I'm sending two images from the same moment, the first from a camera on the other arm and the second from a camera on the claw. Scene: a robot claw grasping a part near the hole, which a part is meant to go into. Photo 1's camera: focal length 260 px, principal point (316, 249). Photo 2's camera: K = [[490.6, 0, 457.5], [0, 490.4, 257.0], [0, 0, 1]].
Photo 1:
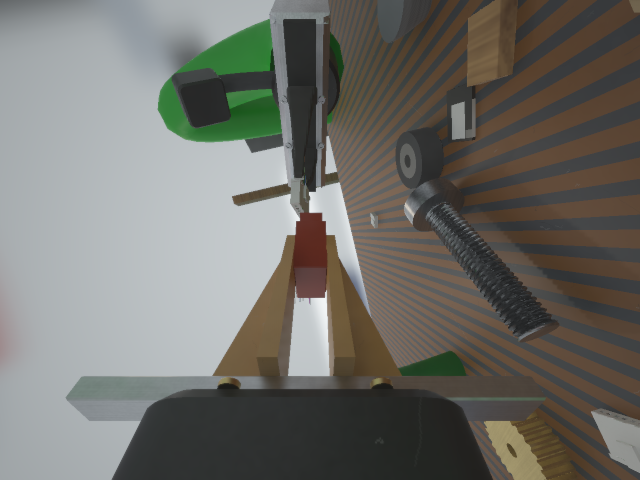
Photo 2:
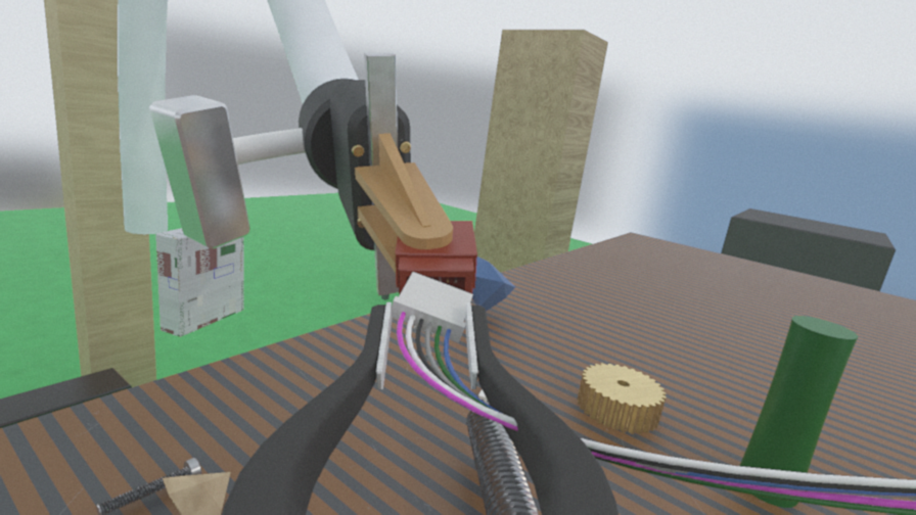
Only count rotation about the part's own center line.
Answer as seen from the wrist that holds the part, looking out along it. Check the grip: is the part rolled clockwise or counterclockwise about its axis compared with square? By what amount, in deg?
14° clockwise

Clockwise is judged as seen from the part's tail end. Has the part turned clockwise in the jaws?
yes

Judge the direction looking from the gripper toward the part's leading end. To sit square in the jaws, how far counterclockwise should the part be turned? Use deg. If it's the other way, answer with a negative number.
14
